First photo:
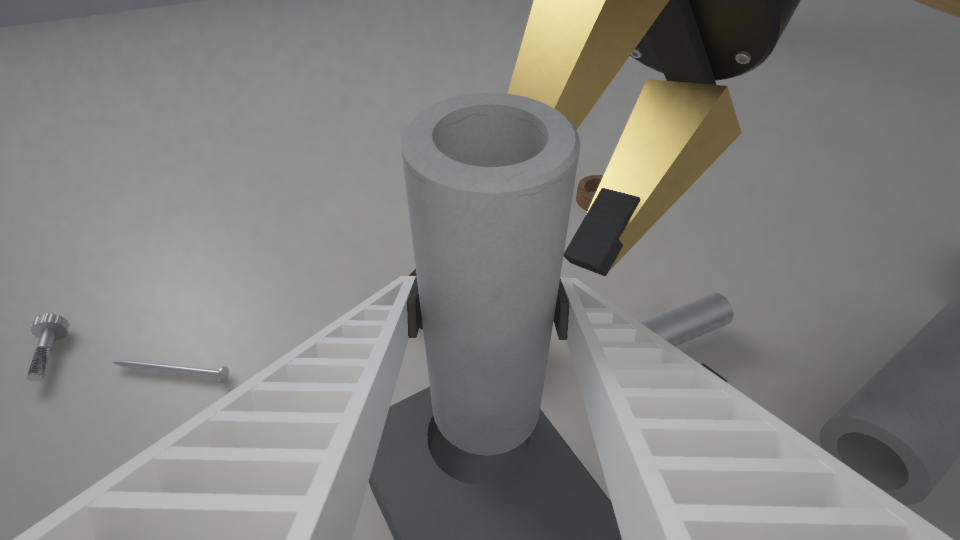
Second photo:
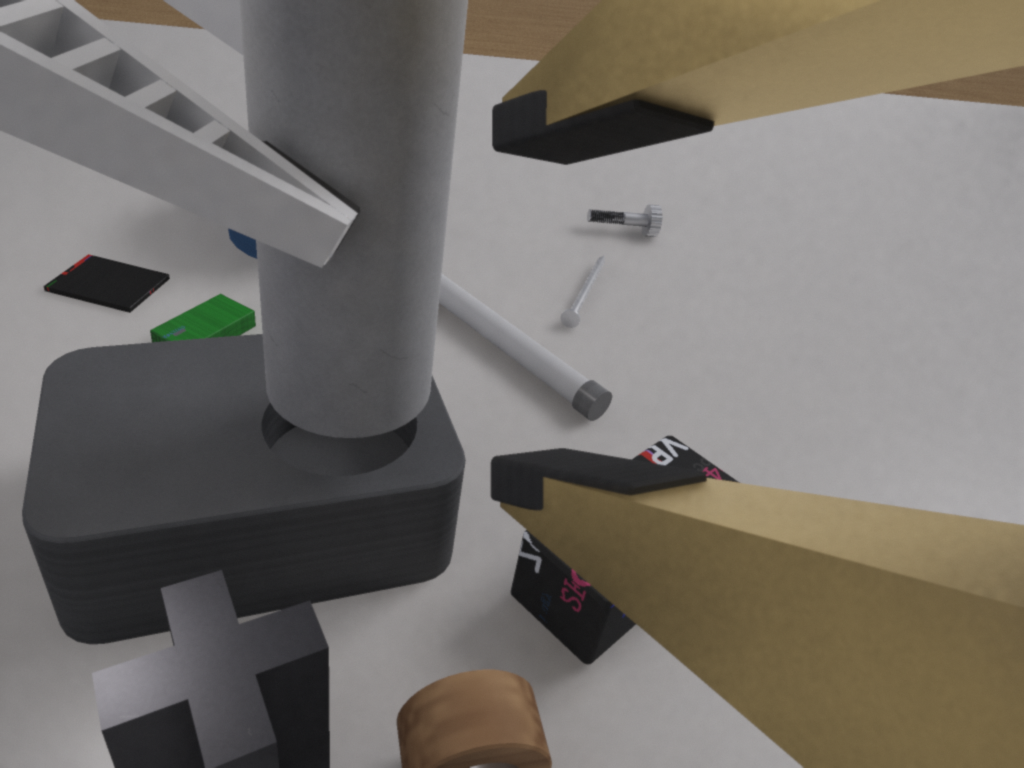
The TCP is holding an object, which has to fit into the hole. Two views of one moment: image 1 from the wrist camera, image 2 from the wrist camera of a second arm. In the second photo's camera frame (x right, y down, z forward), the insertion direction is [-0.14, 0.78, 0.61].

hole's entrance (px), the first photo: (478, 433)
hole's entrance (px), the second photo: (341, 421)
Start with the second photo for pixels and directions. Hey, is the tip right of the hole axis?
yes
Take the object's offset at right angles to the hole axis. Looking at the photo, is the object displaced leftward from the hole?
No
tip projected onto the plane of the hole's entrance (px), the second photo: (349, 431)
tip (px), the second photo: (350, 383)
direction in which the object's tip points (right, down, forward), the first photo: [0.01, 0.70, 0.71]
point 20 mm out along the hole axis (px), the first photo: (478, 403)
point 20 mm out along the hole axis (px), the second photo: (341, 354)
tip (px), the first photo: (486, 404)
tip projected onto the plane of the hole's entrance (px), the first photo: (485, 425)
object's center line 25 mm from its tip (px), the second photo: (351, 288)
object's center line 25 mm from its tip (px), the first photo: (486, 361)
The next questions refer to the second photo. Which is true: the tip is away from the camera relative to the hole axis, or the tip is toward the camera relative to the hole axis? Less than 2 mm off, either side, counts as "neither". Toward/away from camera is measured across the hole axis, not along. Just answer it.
toward
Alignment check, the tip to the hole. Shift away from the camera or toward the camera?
away
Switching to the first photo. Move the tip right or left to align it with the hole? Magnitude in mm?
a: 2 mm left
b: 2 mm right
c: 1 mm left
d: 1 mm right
a
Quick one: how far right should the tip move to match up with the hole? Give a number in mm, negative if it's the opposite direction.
-2
